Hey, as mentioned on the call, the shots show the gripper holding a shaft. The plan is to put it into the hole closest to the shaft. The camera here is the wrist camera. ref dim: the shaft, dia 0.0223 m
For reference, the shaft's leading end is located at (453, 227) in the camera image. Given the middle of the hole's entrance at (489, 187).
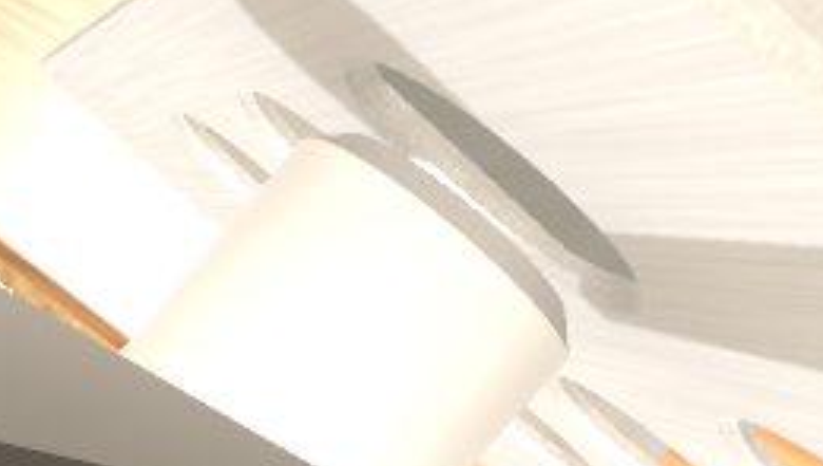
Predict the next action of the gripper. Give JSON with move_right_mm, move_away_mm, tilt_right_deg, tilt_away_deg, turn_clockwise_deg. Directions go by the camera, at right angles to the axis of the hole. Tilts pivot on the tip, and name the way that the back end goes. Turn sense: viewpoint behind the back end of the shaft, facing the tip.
{"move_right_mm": 0.1, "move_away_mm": 0.0, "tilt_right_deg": 0, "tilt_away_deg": 0, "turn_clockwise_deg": 0}
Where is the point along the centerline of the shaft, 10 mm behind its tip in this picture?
(347, 347)
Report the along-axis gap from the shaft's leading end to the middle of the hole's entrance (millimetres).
3.3
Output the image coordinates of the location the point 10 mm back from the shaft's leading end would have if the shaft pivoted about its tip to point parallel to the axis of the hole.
(347, 347)
